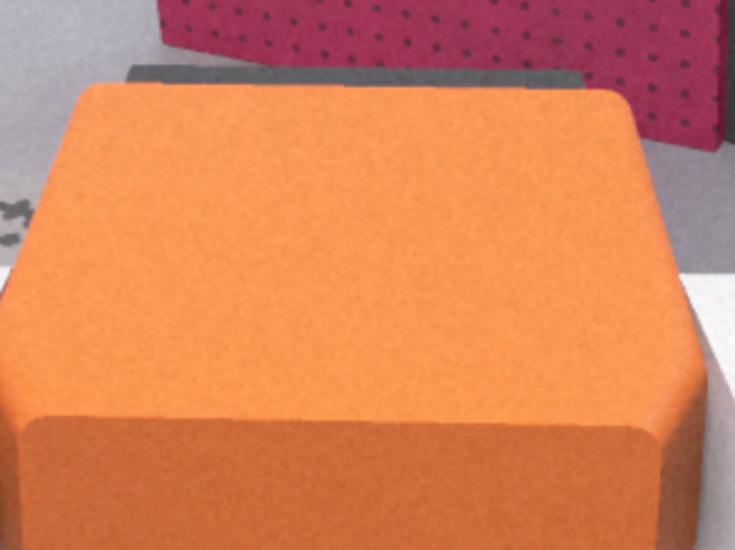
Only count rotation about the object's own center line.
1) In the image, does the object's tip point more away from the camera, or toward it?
Away
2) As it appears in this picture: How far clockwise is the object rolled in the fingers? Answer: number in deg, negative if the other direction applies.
0
